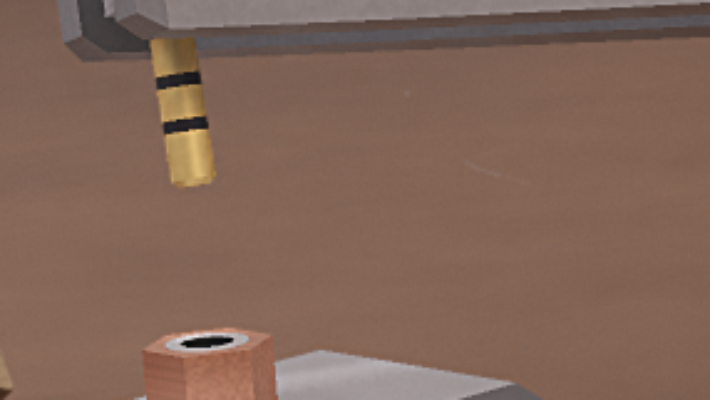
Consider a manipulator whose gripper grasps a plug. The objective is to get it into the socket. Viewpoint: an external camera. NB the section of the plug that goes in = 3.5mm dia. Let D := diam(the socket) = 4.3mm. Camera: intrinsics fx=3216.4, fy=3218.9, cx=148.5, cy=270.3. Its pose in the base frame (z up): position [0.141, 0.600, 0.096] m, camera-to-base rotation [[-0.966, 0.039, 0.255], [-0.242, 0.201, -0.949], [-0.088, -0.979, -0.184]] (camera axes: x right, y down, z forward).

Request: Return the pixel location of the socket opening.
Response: (207, 342)

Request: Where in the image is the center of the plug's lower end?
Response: (194, 185)

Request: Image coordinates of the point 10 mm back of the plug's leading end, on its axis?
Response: (175, 58)

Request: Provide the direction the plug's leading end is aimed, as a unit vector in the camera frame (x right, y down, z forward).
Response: [0.15, 0.99, 0.00]

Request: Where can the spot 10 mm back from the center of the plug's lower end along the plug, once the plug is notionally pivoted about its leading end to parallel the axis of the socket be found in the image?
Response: (183, 57)

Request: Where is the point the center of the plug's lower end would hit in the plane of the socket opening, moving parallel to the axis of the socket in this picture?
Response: (208, 341)

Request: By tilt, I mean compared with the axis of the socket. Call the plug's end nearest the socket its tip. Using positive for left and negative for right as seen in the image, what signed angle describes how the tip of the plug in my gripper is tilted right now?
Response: -4°

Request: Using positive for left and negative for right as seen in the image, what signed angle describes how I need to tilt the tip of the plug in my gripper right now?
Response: 4°

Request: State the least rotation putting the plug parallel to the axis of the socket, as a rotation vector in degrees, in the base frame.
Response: [-9, -6, 0]

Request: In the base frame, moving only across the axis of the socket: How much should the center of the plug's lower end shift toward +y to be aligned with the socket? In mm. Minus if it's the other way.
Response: 0.3

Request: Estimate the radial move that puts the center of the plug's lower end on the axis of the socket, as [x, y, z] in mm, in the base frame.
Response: [0.0, 0.3, 0.0]

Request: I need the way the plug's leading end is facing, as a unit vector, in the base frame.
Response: [-0.11, 0.16, -0.98]

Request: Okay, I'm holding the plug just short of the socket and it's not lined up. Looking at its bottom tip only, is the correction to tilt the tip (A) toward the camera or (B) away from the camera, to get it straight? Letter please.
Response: B
